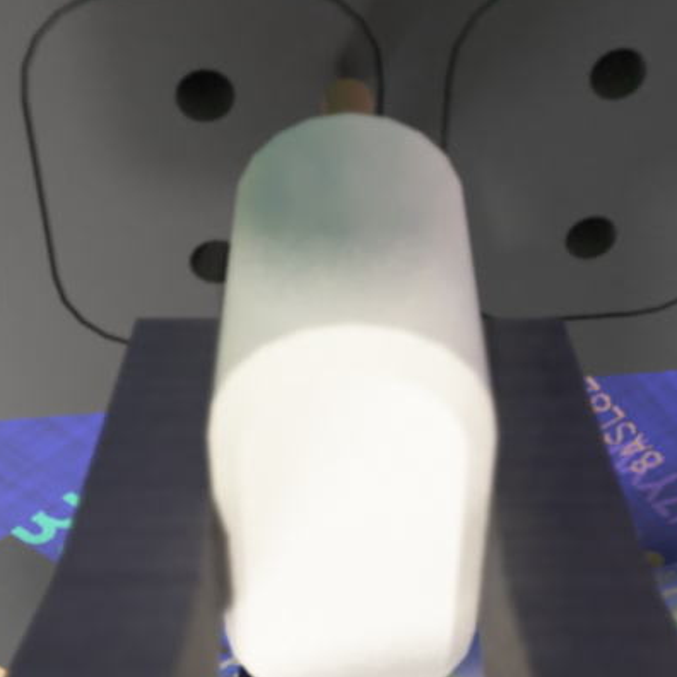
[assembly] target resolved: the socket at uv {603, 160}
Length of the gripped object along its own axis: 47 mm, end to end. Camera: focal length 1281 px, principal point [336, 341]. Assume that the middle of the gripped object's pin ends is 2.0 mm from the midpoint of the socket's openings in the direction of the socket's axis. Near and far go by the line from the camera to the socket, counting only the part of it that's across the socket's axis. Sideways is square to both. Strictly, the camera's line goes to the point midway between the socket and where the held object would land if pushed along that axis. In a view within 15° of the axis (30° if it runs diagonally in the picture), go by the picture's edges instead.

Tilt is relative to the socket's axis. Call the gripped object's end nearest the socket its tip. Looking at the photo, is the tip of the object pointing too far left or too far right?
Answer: It's pointing too far right.
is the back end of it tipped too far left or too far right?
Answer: left
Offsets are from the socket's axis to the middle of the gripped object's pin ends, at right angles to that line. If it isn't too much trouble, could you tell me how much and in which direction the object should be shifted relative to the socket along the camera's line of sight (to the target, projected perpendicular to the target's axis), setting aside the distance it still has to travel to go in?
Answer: 9.1 mm away from the camera
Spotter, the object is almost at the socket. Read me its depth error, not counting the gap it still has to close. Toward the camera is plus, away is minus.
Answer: +9.1 mm
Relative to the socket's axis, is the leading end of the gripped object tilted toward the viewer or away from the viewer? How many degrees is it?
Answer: away, 4°
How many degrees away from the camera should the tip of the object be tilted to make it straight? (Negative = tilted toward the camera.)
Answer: -4°
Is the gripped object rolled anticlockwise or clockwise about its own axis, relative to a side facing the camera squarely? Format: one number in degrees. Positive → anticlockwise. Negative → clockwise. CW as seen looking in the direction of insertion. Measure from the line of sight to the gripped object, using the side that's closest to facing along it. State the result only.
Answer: -1
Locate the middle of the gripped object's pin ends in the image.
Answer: [347, 186]
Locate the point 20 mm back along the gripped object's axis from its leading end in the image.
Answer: [348, 313]
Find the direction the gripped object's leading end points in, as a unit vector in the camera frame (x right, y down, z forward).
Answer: [0.00, -0.63, 0.78]
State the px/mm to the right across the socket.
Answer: 10.4
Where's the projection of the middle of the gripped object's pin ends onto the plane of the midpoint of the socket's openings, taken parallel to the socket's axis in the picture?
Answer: [344, 175]
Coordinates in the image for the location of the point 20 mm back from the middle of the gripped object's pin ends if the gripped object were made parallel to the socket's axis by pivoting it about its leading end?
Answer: [375, 318]
